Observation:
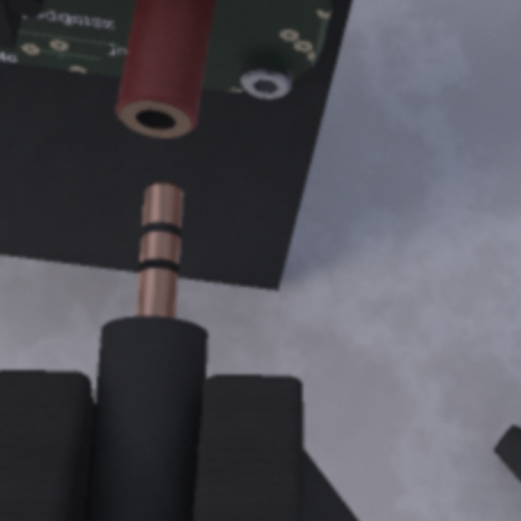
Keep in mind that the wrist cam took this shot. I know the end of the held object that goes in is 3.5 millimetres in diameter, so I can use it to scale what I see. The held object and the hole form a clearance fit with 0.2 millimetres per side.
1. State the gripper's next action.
Tilt the held object's back end 5.0 deg to the left, pivoting on its tip. Shift the held object 1.8 mm to the left and 0.9 mm further from the camera. Then slide it straight in.
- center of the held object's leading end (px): (164, 187)
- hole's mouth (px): (155, 119)
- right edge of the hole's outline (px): (176, 123)
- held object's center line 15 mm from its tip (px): (154, 343)
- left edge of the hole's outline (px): (135, 115)
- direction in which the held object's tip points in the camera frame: [0.01, -0.92, 0.39]
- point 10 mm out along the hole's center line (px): (139, 214)
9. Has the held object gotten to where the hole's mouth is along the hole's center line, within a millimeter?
no
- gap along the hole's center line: 7.3 mm
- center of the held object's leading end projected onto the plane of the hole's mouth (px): (175, 118)
